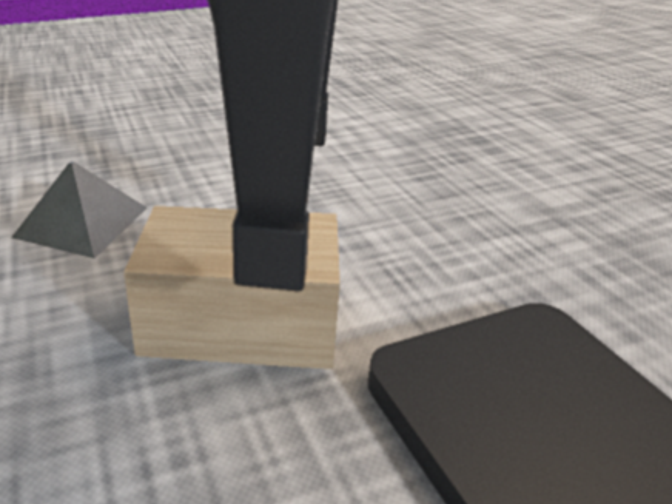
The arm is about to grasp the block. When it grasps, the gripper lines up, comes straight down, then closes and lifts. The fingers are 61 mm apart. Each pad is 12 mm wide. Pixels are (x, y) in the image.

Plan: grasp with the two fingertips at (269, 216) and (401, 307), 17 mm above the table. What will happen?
It slips out as the fingers close.
